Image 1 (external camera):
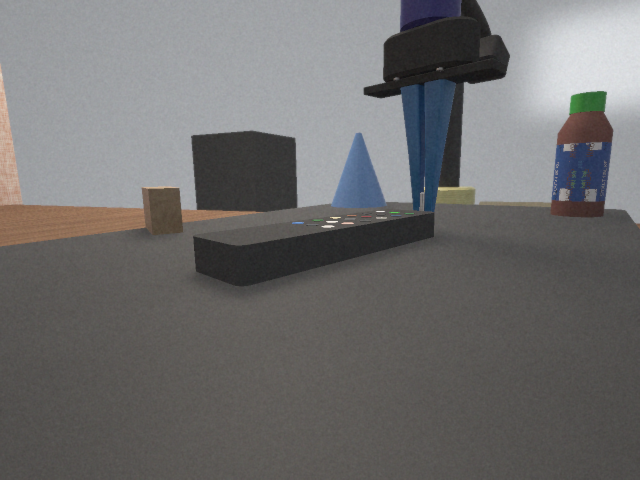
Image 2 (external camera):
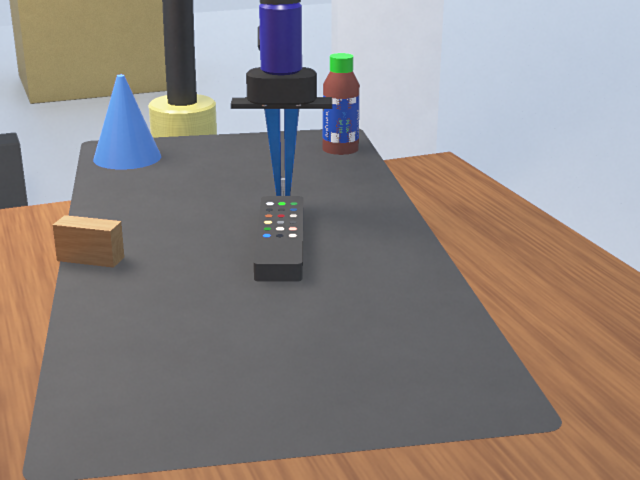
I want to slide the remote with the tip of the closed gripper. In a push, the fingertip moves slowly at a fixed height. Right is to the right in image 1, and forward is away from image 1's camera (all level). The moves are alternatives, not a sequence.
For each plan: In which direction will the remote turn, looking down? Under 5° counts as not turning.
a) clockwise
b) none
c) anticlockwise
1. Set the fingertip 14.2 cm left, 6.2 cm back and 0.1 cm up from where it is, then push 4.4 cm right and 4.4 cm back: c
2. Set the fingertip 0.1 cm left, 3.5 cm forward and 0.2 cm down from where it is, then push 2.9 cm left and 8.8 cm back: a
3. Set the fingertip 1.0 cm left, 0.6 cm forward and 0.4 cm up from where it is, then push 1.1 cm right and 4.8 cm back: a
